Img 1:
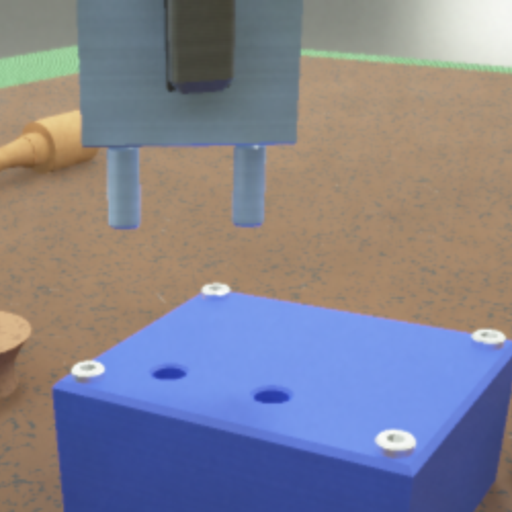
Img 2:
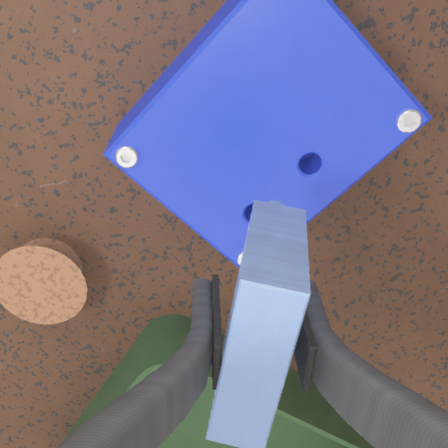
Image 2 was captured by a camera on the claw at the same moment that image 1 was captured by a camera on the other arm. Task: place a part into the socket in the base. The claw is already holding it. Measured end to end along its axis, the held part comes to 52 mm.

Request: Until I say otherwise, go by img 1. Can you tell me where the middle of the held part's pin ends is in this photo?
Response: (186, 226)
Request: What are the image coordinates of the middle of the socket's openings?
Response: (219, 382)
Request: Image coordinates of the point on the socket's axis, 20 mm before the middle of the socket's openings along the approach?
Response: (219, 284)
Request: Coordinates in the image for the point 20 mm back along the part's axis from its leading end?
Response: (186, 111)
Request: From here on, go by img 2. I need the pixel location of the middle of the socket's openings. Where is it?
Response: (282, 190)
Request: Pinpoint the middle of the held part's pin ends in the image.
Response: (265, 248)
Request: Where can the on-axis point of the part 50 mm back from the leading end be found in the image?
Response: (253, 368)
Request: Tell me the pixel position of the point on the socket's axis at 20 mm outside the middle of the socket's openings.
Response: (291, 218)
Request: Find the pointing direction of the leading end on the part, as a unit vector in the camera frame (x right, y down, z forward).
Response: [0.17, -0.43, 0.89]
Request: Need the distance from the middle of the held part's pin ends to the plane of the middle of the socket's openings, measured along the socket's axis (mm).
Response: 29.1 mm
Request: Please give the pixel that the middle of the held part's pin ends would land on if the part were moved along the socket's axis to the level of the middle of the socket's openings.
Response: (256, 202)
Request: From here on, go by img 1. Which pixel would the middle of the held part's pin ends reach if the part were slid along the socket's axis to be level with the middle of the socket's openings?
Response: (188, 369)
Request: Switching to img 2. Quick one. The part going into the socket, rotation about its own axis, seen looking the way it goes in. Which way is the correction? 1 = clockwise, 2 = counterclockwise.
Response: 1
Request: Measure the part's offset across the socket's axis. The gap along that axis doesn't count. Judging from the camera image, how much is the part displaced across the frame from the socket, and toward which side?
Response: 9.1 mm toward the left
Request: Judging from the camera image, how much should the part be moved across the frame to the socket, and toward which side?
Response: 9.1 mm toward the right
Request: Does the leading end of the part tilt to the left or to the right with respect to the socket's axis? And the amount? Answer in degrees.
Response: right, 7.5°
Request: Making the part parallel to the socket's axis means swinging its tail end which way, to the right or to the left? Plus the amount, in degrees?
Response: right, 7.5°
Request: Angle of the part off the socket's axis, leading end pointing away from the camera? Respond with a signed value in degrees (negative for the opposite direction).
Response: 5.7
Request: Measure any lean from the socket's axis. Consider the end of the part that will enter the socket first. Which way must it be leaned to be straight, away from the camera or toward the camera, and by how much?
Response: Toward the camera, 5.7°
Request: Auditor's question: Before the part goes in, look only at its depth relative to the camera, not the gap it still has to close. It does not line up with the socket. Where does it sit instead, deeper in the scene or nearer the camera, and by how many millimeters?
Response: Deeper in the scene, 1.8 mm
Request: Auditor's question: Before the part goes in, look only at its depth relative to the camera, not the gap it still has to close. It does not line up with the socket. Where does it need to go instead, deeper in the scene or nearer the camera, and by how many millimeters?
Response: Nearer the camera, 1.8 mm
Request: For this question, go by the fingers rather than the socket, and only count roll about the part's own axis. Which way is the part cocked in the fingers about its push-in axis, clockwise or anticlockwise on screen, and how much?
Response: clockwise, 7.7°
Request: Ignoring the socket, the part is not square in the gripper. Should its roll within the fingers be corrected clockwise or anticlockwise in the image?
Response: Anticlockwise
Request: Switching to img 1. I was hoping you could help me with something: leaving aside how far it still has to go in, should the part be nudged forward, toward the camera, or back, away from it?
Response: forward
